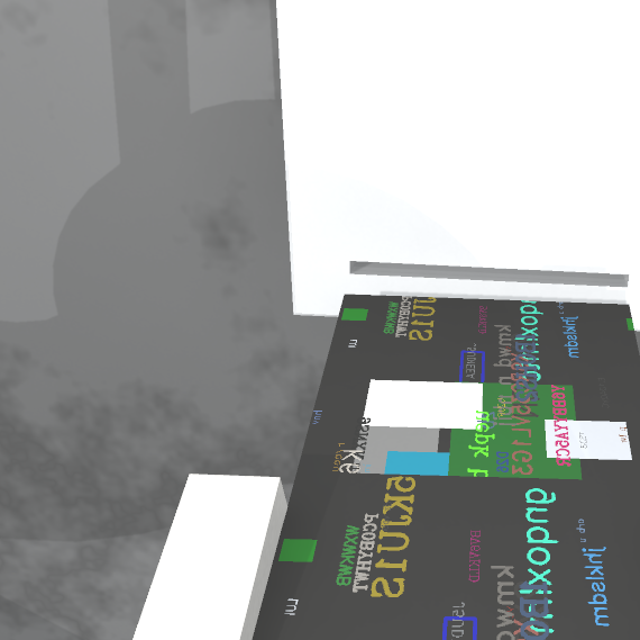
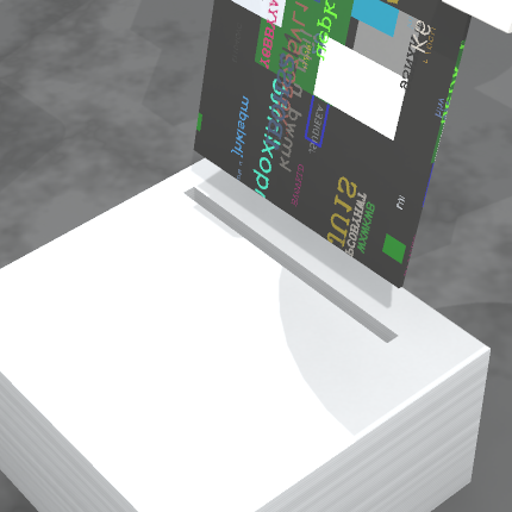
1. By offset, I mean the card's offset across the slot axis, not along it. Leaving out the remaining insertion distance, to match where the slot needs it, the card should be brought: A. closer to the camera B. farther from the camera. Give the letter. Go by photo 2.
A
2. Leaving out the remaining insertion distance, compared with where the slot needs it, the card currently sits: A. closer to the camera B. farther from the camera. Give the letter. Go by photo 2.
B
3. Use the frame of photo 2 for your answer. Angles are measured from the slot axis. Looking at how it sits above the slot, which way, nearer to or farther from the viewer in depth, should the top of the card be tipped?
Toward the viewer
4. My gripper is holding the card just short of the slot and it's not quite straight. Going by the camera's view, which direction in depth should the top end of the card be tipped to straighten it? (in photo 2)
Toward the camera
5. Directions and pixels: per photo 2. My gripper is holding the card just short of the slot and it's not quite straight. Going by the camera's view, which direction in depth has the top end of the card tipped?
Away from the camera
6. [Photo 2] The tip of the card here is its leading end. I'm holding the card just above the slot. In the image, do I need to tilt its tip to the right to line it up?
Yes
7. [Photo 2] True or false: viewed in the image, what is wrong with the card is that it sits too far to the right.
True
